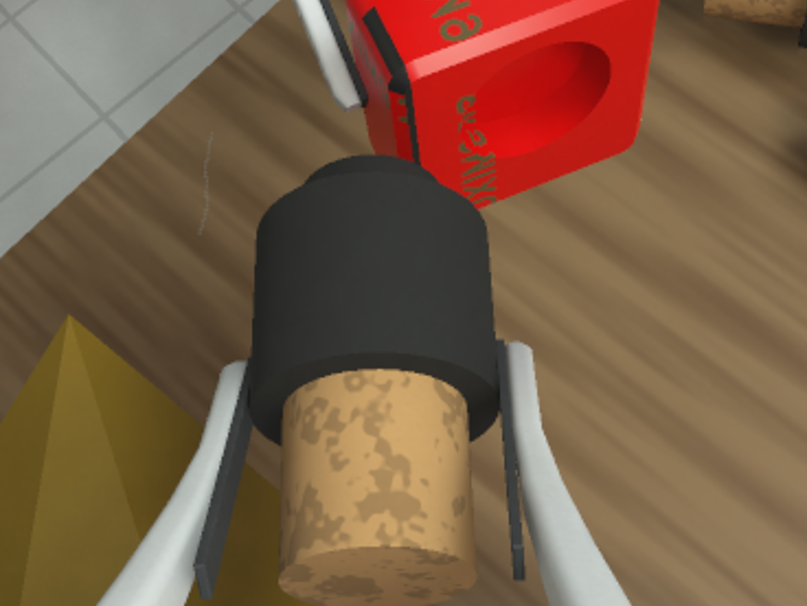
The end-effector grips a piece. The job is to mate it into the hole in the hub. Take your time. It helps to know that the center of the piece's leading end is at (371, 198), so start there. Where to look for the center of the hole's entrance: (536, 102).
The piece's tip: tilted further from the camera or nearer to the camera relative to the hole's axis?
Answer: further
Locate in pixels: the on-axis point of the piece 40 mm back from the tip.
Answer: (376, 499)
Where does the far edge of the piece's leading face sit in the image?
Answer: (393, 236)
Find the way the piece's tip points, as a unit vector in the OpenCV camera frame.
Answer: [-0.03, -0.87, 0.50]
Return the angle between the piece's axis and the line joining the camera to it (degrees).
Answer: 54°
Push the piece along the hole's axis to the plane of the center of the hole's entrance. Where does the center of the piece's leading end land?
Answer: (358, 170)
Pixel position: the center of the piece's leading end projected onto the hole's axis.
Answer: (552, 129)
